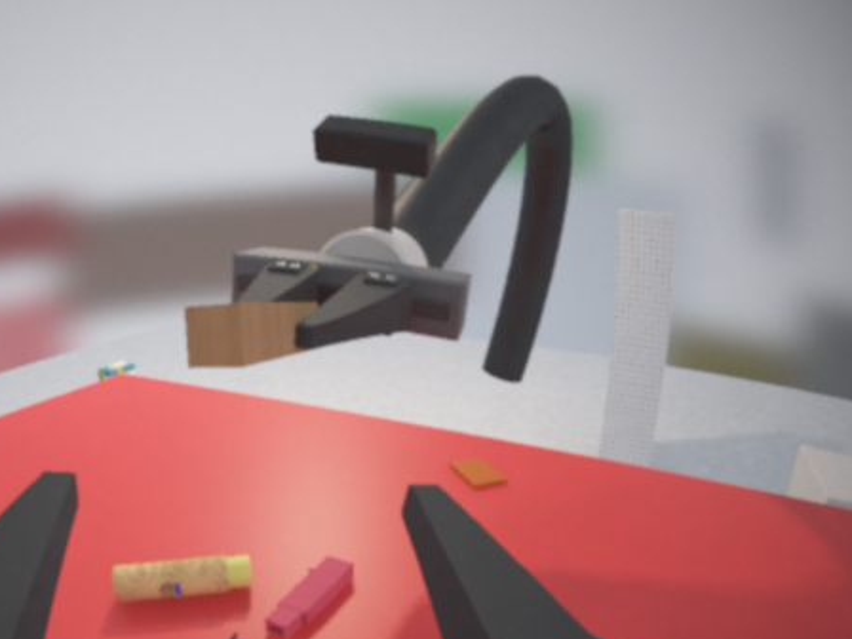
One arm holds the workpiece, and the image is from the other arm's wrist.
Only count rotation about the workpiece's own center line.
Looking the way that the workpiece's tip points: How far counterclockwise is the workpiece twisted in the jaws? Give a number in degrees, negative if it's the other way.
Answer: -10

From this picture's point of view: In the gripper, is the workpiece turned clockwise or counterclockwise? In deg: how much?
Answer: counterclockwise, 10°
